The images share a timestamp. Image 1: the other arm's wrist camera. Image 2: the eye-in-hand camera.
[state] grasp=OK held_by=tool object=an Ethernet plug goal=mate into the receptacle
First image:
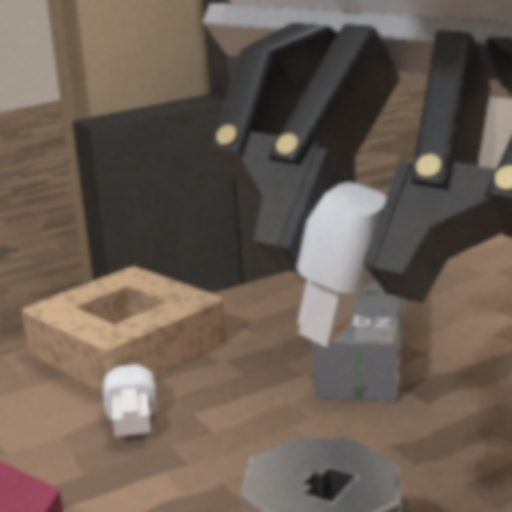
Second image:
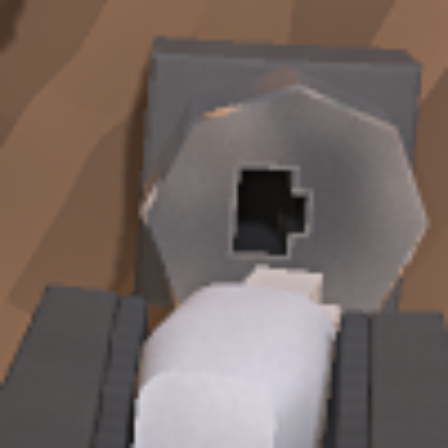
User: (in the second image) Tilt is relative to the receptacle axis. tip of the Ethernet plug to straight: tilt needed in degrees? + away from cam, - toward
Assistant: -5.8°

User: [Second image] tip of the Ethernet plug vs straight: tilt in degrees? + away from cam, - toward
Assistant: +5.8°

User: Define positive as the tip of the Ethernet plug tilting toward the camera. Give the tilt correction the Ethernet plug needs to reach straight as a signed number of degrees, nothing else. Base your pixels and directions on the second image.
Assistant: 5.8

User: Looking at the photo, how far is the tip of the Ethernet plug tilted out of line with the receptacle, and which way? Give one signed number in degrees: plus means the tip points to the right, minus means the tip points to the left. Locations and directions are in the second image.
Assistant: 14.8°
